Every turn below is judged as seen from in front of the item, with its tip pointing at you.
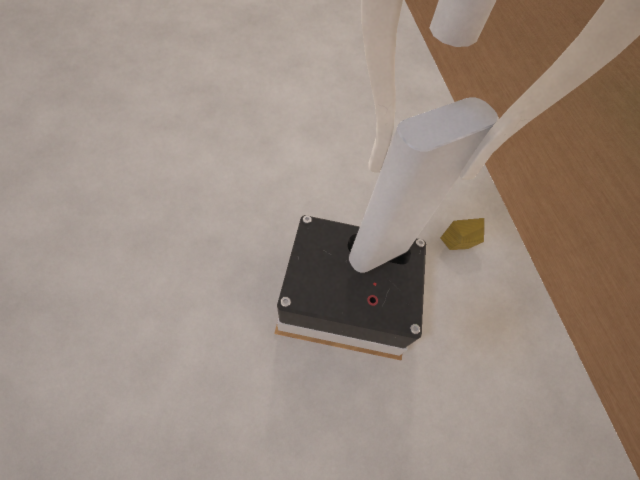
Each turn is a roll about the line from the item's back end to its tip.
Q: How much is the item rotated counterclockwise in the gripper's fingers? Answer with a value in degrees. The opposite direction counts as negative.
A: -31
